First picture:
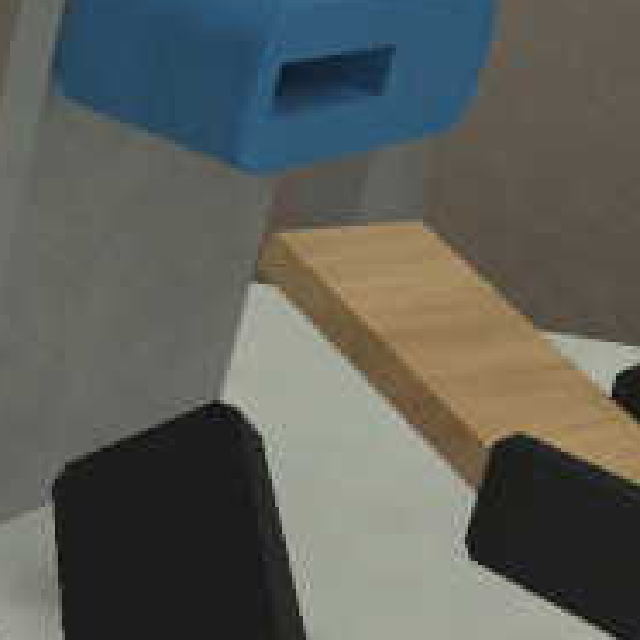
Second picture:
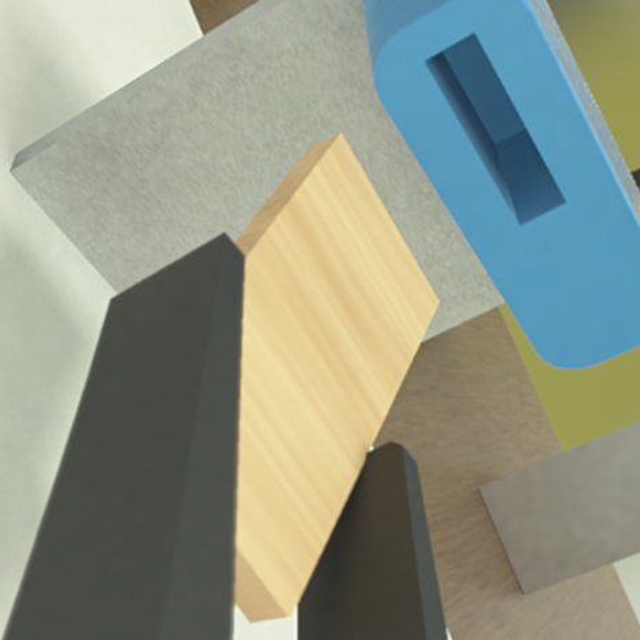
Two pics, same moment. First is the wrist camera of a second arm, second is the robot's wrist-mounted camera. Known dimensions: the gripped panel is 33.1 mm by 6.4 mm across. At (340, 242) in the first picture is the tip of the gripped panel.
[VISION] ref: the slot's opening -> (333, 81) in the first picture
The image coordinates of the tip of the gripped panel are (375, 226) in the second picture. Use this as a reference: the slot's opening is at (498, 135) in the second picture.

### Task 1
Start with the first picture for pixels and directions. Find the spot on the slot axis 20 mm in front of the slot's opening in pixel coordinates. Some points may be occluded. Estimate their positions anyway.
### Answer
(454, 124)
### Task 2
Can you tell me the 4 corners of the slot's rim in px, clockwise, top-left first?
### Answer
(281, 63), (396, 45), (381, 97), (266, 120)
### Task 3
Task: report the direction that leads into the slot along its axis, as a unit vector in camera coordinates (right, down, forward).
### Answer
[-0.73, -0.33, 0.59]
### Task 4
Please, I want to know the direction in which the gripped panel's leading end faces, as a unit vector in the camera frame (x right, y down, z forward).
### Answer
[-0.49, -0.59, 0.64]
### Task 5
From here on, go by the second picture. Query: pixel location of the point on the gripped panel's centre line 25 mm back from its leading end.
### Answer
(326, 306)
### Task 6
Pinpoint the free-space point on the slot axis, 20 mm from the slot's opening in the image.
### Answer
(518, 199)
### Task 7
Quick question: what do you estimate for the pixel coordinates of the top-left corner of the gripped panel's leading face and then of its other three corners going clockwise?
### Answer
(309, 147), (341, 132), (439, 301), (407, 312)
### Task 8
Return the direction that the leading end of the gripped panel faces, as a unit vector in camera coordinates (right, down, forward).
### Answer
[0.36, -0.58, 0.74]
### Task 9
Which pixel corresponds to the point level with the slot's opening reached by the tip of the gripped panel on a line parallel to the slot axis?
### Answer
(372, 201)
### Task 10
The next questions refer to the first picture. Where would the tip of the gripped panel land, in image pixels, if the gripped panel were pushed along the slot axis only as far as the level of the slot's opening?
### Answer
(295, 223)
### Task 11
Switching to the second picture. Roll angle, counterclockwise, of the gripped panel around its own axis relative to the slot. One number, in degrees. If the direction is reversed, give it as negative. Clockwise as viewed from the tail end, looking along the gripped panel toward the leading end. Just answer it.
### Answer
2
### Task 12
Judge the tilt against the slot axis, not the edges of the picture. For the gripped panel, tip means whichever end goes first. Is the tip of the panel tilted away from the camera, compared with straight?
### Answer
Yes
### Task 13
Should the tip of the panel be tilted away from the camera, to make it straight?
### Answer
No
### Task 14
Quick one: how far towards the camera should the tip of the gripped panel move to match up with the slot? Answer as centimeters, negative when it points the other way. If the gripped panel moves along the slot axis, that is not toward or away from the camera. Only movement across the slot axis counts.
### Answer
0.7
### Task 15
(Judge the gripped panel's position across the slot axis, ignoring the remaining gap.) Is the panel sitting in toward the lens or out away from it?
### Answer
out
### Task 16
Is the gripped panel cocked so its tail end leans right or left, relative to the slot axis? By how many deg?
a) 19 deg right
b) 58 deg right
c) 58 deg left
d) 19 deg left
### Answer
d
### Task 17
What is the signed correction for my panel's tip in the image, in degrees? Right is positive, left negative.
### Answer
-19°
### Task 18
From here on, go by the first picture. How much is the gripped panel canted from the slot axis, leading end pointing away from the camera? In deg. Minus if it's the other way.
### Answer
8
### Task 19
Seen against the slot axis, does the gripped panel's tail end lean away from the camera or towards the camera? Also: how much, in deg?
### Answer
8 deg towards
